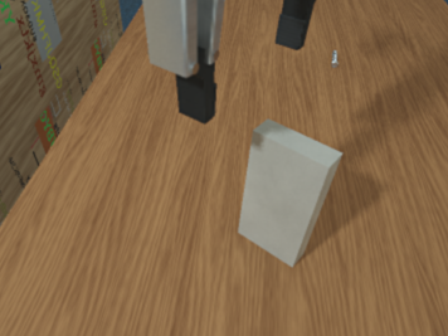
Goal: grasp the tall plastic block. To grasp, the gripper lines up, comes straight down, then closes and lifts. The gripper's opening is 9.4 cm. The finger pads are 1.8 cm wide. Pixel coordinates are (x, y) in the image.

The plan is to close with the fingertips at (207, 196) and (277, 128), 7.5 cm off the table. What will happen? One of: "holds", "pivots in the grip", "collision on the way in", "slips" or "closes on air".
holds
